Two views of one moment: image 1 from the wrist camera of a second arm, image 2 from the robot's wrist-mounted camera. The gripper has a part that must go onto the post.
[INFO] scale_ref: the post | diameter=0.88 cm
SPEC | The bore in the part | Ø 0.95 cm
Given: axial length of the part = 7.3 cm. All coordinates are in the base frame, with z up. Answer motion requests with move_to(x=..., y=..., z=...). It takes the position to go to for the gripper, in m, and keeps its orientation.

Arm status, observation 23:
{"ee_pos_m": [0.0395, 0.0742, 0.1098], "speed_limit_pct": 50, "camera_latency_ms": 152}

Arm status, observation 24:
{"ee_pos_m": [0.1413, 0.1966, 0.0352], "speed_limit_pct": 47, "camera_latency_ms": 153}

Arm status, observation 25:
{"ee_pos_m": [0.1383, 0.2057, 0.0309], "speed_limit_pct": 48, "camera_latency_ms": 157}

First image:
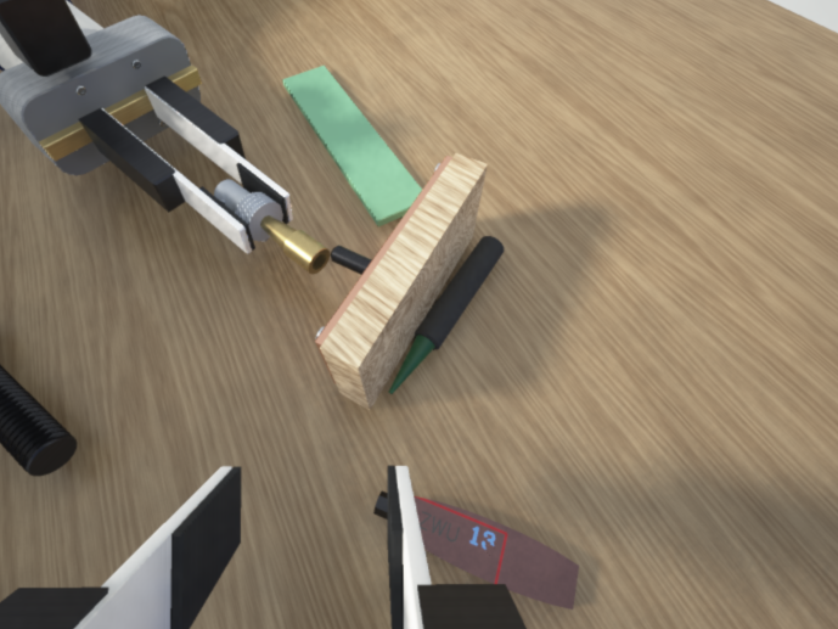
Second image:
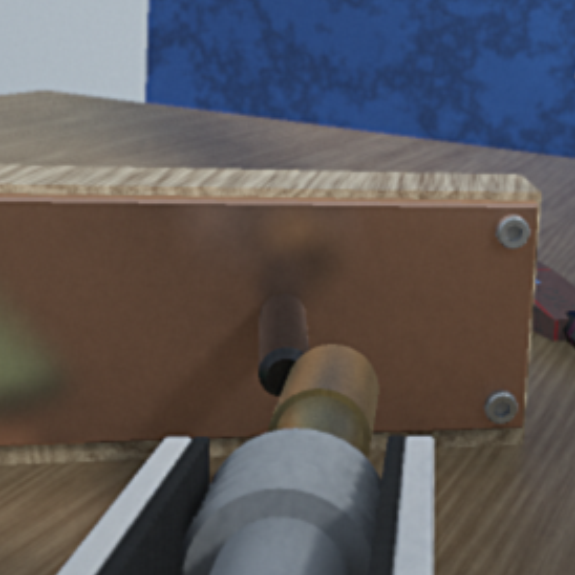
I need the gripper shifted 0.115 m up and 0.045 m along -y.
move_to(x=0.1383, y=0.1607, z=0.1459)
